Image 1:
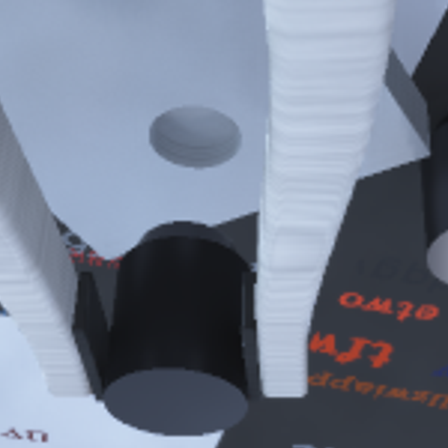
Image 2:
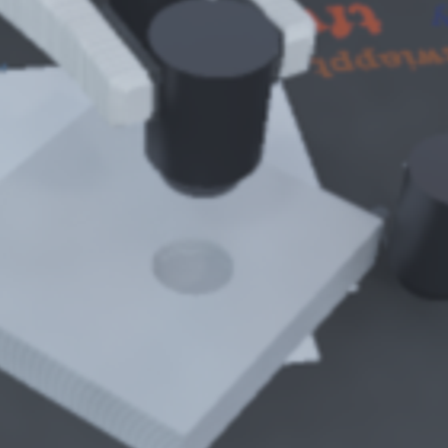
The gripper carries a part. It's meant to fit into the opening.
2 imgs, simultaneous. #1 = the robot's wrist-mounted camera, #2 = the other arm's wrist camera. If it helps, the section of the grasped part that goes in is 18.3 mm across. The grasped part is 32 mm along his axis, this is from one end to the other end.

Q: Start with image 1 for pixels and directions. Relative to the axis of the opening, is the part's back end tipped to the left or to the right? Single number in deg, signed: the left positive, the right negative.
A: 0
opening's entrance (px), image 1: (195, 138)
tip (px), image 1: (186, 249)
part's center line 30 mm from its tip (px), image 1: (176, 393)
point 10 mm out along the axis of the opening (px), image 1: (192, 177)
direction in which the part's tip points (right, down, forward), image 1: [0.03, -0.82, 0.57]
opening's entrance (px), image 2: (192, 265)
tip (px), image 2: (201, 170)
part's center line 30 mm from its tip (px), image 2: (213, 45)
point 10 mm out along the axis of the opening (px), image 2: (195, 231)
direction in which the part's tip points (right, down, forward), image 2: [-0.03, 0.59, 0.81]
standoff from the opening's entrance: 27 mm
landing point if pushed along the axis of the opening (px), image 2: (192, 265)
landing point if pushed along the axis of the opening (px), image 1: (195, 138)
